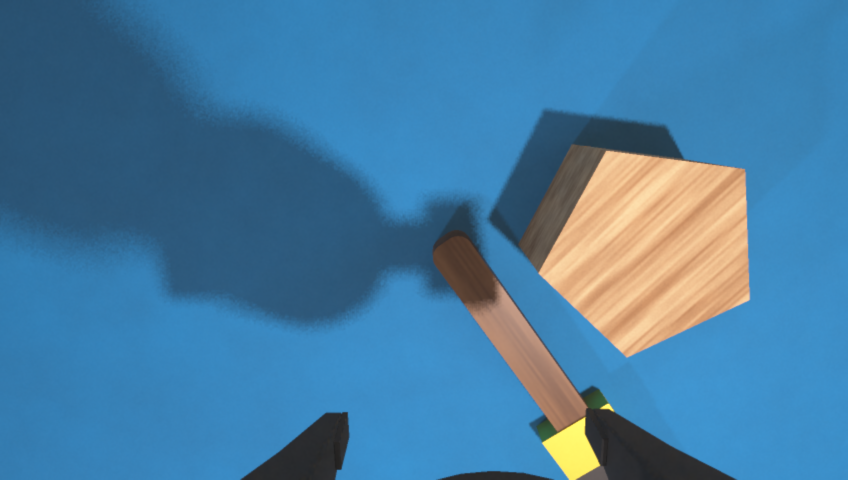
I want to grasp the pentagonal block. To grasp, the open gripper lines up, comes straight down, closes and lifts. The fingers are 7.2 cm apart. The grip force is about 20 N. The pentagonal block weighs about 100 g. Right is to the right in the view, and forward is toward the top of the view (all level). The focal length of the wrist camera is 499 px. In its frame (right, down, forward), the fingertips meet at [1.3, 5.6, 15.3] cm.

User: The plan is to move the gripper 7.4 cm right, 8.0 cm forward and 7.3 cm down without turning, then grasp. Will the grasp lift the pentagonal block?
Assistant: Yes
